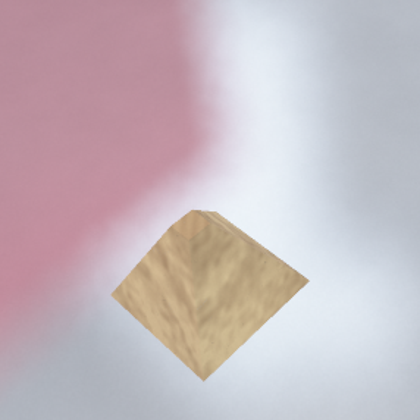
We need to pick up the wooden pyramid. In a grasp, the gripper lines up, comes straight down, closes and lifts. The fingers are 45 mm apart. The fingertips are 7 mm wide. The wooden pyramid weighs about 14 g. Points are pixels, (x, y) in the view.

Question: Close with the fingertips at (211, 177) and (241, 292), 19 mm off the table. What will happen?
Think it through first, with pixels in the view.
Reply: Way in: clear.
The fingers overlap it by 12 mm from their tips.
They meet a corner or a slope.
That's too steep for friction to hold.
Answer: It slips out of the fingers as they lift.
